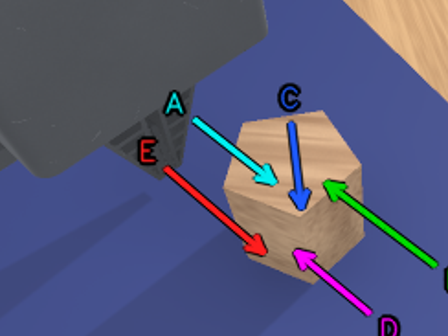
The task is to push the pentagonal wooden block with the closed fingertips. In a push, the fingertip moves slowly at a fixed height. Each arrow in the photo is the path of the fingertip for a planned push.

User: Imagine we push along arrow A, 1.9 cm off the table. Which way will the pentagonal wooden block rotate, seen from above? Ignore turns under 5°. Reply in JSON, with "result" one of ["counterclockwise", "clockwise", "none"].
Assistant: {"result": "none"}
